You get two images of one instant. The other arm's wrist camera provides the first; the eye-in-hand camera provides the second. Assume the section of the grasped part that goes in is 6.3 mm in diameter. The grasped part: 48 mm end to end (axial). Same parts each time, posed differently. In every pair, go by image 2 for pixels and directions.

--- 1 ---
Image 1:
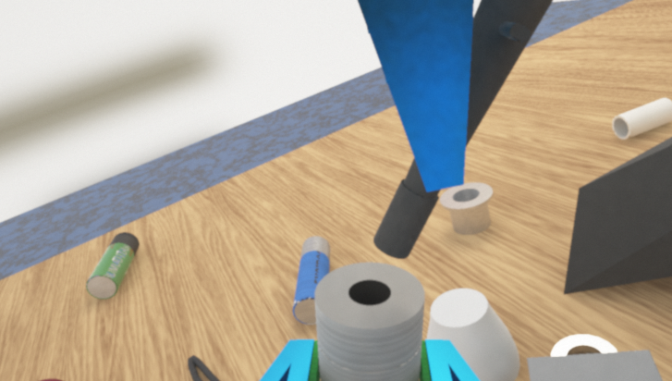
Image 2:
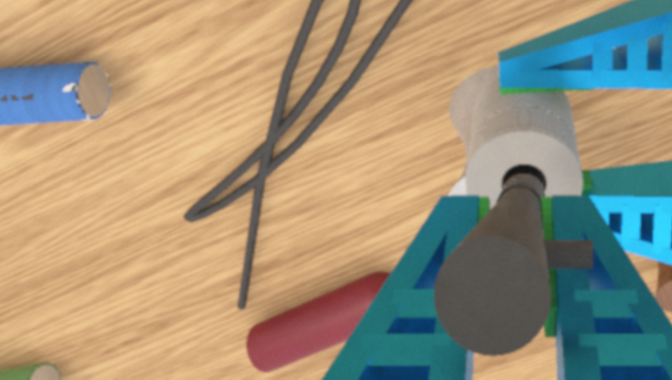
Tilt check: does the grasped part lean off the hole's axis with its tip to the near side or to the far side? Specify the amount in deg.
23° to the far side
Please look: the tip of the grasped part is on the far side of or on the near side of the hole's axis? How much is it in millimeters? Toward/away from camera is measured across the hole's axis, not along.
3.3 mm to the near side
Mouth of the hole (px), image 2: [524, 183]
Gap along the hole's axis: 8.6 mm

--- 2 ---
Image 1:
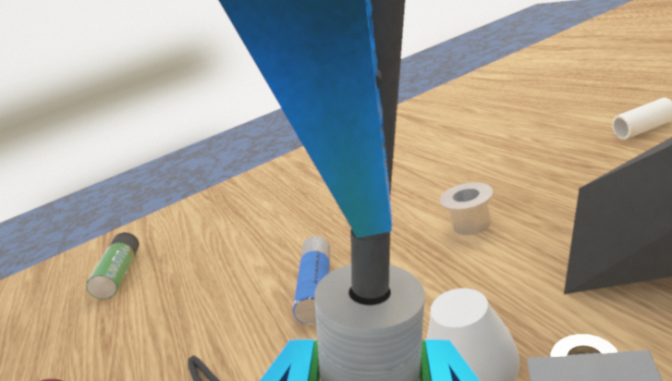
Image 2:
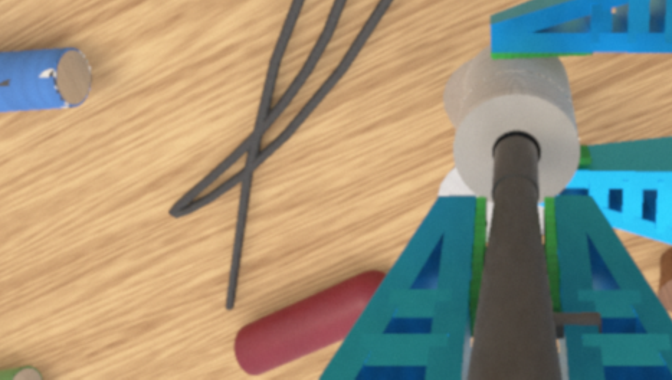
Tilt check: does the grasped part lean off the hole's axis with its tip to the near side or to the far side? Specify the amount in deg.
0°
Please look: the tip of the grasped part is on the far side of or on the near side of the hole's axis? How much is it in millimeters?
0.1 mm to the near side
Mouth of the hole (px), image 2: [516, 152]
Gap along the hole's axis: 0.9 mm
